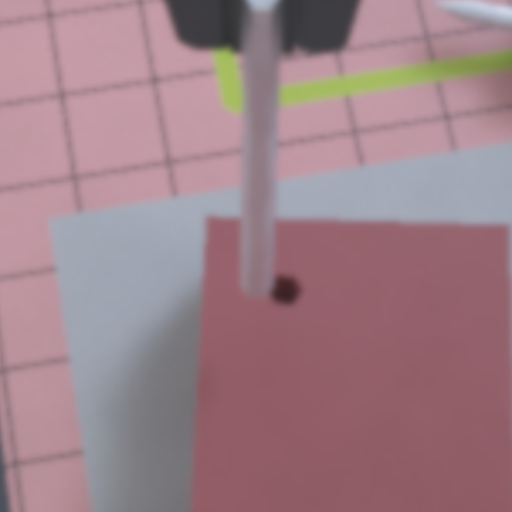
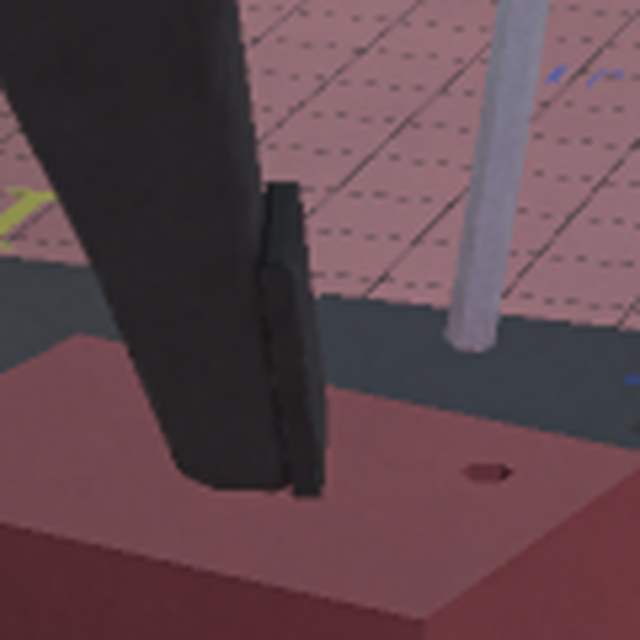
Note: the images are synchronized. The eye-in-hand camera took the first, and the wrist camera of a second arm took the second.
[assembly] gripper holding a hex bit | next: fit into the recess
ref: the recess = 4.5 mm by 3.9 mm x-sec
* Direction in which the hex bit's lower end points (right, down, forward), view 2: [-0.17, 0.85, 0.50]
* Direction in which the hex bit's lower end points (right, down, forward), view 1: [-0.03, 0.56, 0.82]

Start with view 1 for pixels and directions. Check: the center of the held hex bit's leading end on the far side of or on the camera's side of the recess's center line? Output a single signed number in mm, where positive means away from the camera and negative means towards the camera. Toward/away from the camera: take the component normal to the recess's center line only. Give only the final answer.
-3

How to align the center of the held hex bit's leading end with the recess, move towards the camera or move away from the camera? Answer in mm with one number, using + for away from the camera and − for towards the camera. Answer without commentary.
3

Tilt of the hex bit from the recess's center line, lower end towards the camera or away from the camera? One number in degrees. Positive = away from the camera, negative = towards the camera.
-9

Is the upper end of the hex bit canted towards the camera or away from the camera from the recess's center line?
Away
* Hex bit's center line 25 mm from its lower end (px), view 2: (516, 47)
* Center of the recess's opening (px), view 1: (285, 289)
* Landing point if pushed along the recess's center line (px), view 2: (467, 451)
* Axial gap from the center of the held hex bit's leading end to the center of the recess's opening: 9 mm
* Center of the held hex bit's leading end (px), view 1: (256, 286)
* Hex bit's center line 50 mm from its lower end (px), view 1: (262, 19)
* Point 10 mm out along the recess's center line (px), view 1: (285, 257)
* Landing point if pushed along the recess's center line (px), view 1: (257, 315)
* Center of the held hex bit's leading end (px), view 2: (469, 343)

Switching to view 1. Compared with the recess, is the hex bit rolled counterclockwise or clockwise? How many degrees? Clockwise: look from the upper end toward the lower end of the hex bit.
Hard to tell from this view: somewhere between 21° clockwise and 7° counterclockwise. I'd look again from closer, or from another side.
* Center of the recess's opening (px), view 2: (486, 472)

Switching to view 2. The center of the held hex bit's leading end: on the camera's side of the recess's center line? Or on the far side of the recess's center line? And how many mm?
Far side, 5 mm

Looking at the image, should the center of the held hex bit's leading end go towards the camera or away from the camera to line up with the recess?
Towards

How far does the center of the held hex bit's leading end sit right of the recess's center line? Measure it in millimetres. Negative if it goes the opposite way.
-2
